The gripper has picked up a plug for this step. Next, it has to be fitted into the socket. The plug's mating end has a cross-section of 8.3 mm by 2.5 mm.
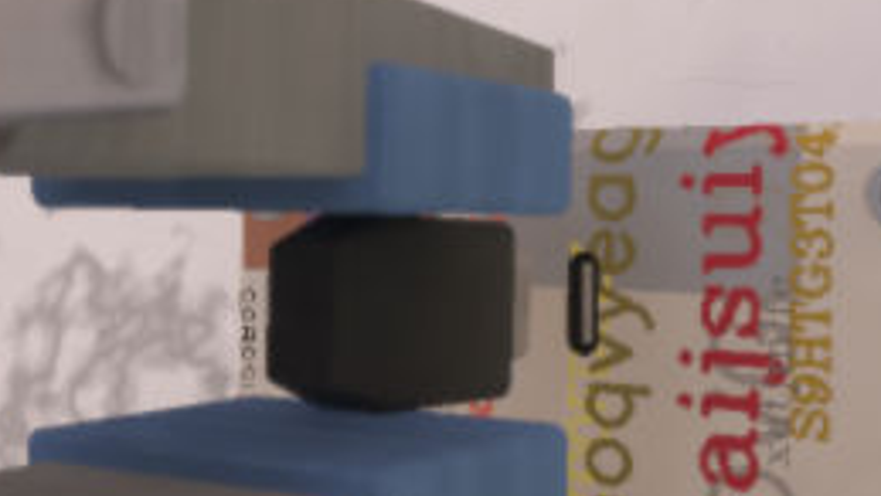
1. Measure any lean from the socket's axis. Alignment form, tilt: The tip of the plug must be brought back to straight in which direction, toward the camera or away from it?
The tip must be brought back 2° toward the camera.
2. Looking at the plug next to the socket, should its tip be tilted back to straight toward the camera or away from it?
Its tip should be tilted back toward the camera.
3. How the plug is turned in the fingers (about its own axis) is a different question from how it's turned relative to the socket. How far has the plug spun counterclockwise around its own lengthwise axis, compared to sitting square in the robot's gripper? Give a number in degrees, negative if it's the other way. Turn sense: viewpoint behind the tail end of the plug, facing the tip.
0
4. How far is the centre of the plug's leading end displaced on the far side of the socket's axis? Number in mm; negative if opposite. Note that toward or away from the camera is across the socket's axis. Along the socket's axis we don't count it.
+1.4
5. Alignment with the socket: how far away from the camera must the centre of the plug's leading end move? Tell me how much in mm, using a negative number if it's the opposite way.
-1.4
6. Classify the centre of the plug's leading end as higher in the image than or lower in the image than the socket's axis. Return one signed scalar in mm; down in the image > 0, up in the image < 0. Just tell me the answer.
-0.2
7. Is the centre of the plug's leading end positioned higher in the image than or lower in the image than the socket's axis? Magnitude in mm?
0.2 mm higher
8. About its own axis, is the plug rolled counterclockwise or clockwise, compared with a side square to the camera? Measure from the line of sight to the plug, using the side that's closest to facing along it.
Clockwise
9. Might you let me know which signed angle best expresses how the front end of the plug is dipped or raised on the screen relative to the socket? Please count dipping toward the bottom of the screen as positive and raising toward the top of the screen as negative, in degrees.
+2°
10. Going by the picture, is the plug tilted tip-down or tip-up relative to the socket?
tip-down
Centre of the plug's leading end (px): (517, 307)
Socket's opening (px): (583, 303)
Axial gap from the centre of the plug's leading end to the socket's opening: 8.6 mm
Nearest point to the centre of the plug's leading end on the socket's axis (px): (532, 308)
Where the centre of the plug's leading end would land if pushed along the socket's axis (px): (568, 302)
